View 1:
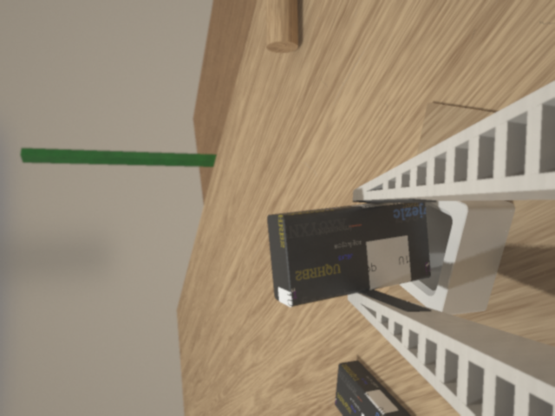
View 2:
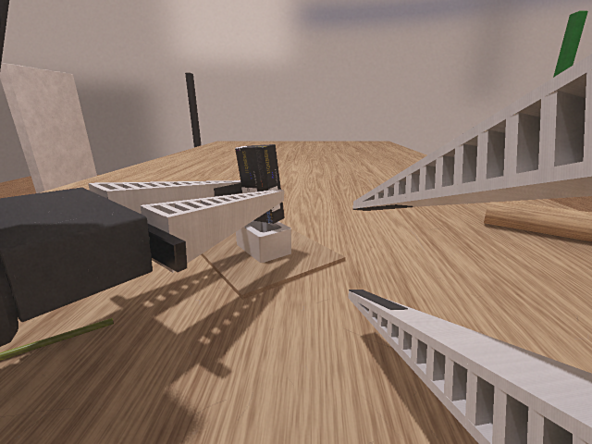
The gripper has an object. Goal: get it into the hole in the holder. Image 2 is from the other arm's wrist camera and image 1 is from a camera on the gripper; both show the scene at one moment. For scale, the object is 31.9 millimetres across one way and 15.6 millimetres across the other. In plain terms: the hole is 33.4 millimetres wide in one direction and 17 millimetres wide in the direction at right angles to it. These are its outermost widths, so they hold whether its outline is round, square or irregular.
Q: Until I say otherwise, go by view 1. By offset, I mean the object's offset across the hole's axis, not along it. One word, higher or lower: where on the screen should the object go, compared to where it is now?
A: lower
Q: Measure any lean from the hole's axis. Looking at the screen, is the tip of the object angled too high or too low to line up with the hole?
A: Too high
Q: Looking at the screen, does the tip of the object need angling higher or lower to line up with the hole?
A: Lower
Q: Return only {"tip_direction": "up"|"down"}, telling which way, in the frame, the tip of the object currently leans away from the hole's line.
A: {"tip_direction": "up"}
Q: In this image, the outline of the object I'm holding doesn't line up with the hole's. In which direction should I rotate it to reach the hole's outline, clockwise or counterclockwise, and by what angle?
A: Clockwise, 19°.
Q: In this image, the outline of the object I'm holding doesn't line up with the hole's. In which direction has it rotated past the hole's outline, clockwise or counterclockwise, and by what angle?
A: Counterclockwise, 19°.
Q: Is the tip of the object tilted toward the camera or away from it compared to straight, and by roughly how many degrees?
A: Away from the camera, 2°
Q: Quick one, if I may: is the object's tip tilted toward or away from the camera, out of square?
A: Away
